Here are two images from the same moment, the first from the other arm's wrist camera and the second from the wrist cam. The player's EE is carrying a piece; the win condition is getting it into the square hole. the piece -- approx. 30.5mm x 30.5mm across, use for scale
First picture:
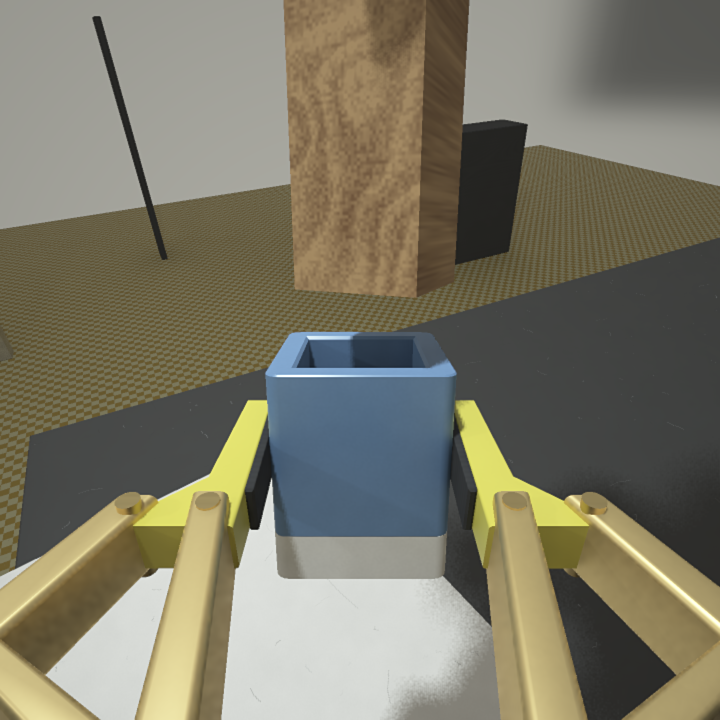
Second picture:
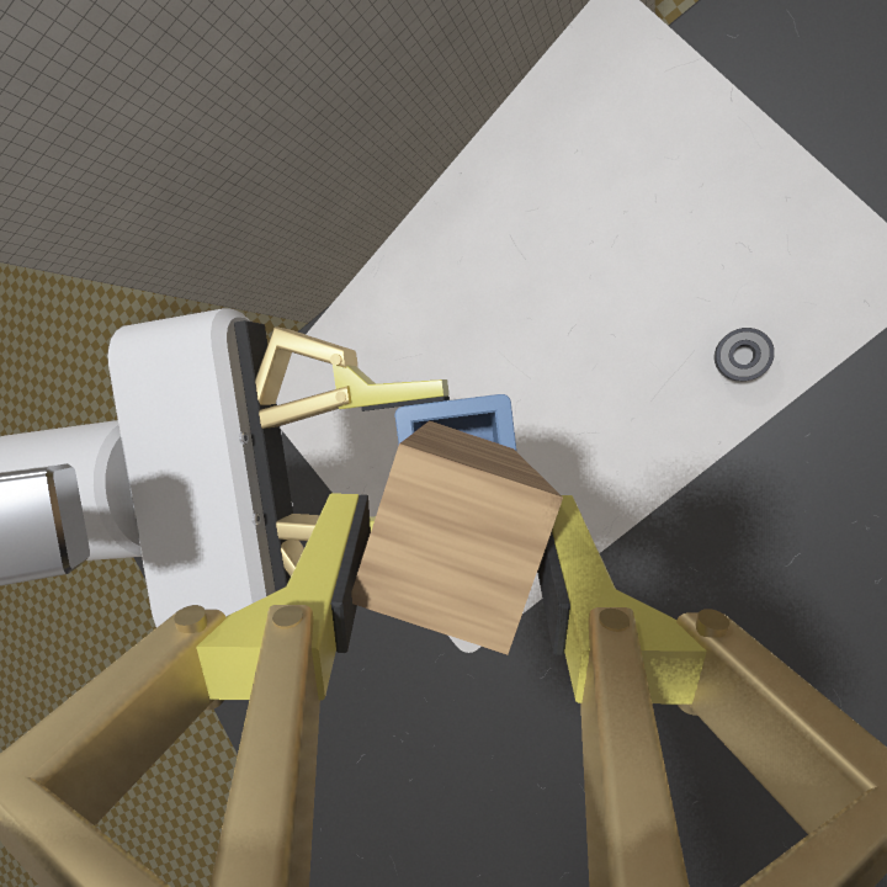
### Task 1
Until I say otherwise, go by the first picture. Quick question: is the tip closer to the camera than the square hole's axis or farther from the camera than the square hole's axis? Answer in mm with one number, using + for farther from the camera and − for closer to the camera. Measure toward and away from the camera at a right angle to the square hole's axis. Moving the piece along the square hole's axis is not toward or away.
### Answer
-1
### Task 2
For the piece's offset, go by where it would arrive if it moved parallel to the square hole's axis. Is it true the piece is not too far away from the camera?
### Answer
Yes
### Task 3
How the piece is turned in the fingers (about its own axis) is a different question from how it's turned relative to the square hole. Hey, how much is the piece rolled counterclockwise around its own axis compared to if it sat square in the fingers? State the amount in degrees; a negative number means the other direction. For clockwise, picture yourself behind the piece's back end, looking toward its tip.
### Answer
-18
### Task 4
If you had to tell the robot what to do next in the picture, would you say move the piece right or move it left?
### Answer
I'd say move it left.
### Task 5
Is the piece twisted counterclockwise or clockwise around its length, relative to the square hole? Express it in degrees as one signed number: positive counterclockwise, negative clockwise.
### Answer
-25
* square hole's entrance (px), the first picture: (361, 350)
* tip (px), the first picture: (378, 285)
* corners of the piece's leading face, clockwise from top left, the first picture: (294, 289), (351, 276), (453, 281), (416, 297)
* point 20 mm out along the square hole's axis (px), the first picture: (361, 273)
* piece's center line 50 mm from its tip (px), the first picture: (381, 59)
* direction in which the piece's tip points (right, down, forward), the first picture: [0.00, 0.96, 0.29]
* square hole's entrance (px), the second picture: (458, 458)
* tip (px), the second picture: (457, 476)
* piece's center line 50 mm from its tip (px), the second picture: (456, 501)
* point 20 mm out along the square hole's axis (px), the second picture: (458, 464)
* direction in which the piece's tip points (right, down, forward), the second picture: [0.03, -0.09, 1.00]
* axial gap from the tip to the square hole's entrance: 17 mm
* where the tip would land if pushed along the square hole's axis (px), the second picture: (457, 470)
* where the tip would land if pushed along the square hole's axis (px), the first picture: (378, 351)
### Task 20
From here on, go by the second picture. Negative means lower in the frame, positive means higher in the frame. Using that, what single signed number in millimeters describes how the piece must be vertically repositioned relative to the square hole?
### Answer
+5 mm
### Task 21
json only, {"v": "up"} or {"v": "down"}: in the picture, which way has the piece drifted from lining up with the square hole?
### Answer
{"v": "down"}
